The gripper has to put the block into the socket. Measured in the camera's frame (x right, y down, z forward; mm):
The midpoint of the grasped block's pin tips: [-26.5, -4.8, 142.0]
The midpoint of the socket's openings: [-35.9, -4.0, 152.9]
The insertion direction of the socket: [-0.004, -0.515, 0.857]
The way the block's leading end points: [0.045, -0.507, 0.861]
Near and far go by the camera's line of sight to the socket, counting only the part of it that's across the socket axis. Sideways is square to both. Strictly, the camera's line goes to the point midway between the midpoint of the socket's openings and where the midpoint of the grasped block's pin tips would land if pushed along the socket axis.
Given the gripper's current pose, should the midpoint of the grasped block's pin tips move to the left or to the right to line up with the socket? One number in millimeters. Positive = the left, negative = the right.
6.1
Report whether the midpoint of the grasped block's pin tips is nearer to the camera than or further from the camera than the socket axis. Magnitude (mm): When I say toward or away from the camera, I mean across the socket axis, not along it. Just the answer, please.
nearer, 9.4 mm
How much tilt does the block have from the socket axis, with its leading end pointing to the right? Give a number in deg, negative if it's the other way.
3
